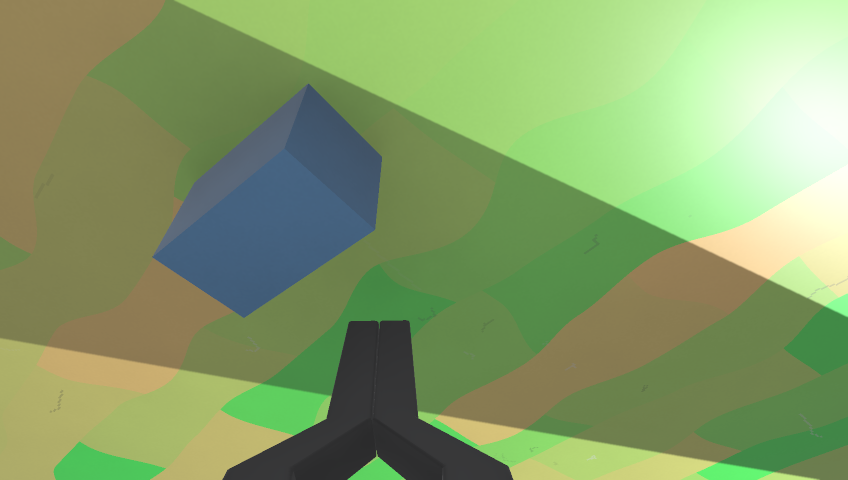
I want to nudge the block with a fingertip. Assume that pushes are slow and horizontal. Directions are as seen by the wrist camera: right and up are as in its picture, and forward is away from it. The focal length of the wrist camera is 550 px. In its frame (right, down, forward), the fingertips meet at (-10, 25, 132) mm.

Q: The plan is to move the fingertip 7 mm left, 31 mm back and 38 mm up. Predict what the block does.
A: It slides, and turns counterclockwise by about 45° (seen from above).

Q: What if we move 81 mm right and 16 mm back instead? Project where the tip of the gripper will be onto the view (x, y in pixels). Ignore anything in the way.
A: (756, 356)

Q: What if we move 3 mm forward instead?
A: (381, 340)

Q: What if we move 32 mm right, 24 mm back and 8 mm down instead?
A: (532, 405)

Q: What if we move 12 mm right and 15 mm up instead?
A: (430, 281)
